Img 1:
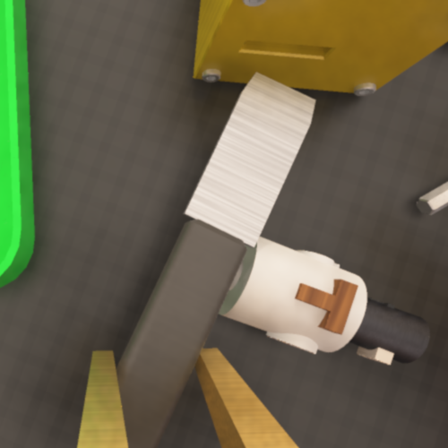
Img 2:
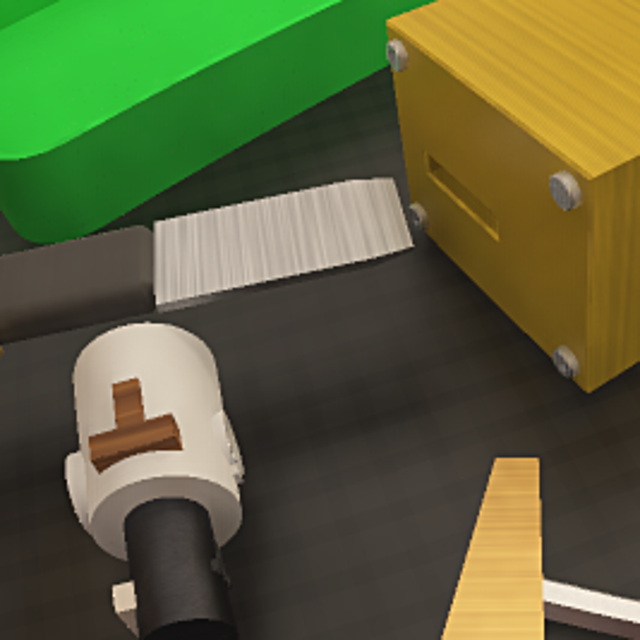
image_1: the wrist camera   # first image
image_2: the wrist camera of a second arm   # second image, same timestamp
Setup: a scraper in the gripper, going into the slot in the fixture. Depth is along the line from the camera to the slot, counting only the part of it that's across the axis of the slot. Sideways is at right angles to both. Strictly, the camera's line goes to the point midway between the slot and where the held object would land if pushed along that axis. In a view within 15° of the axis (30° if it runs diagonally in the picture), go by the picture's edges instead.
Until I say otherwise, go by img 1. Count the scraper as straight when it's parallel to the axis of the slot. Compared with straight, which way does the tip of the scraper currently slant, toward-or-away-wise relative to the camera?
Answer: Away from the camera

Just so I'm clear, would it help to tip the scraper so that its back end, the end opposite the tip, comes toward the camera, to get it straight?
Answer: No

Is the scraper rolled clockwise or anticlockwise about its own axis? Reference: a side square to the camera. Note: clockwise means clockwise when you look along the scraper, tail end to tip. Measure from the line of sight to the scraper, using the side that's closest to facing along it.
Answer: clockwise

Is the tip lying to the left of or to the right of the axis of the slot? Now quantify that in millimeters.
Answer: right, 0.6 mm

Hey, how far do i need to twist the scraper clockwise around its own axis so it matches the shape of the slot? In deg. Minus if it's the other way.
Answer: -3

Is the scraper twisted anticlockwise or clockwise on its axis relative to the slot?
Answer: clockwise

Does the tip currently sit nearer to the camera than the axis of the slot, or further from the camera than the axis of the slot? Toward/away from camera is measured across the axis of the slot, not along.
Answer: nearer

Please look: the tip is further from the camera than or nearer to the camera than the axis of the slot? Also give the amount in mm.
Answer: nearer, 1.8 mm

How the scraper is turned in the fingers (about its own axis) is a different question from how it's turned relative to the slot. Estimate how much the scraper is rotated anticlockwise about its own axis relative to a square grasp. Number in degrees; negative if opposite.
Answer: 0
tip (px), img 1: [285, 86]
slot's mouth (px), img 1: [285, 50]
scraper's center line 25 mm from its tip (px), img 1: [252, 157]
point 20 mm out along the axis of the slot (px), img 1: [281, 110]
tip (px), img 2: [403, 213]
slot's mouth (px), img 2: [459, 194]
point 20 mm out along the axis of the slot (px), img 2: [374, 235]
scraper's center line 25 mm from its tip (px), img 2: [279, 239]
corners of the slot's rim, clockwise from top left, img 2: [424, 152], [495, 217], [497, 238], [427, 173]
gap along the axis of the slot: 13.2 mm
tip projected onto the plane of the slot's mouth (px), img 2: [458, 186]
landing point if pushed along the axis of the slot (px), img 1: [288, 46]

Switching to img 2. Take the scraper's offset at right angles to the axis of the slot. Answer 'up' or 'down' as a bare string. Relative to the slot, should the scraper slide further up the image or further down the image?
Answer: down

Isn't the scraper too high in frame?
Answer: Yes
